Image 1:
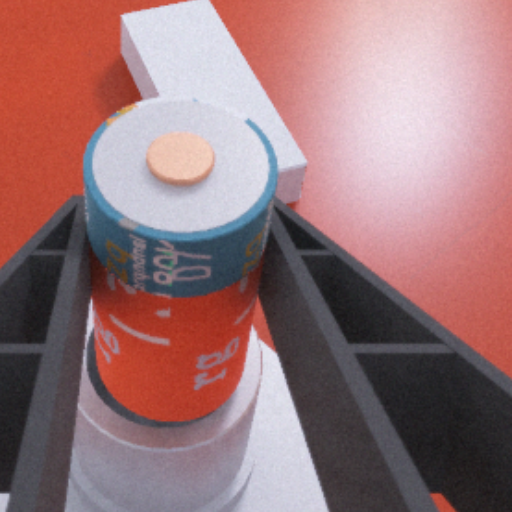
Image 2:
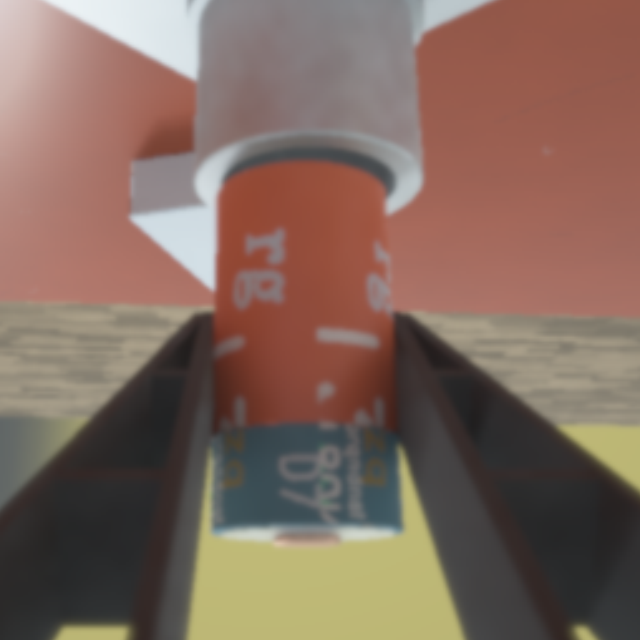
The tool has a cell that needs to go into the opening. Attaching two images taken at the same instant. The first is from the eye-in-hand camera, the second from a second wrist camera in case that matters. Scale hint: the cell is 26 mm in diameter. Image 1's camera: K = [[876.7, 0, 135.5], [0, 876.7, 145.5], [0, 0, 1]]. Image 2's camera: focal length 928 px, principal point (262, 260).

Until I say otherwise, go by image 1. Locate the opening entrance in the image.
(163, 354)
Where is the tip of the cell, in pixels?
(170, 352)
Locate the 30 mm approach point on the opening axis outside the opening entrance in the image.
(167, 254)
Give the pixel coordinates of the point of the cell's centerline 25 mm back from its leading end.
(174, 270)
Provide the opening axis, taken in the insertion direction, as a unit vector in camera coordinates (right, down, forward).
[0.00, 0.68, 0.73]
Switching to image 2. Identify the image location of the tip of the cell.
(300, 197)
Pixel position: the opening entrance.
(308, 187)
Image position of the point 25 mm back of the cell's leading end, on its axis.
(303, 355)
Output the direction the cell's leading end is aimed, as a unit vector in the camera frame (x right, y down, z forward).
[0.00, -0.94, 0.35]
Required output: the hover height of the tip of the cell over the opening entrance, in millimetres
2
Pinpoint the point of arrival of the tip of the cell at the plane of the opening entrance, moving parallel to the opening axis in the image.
(300, 185)
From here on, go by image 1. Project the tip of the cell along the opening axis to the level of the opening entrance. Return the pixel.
(170, 358)
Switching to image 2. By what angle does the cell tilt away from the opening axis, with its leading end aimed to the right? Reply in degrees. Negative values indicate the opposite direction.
0
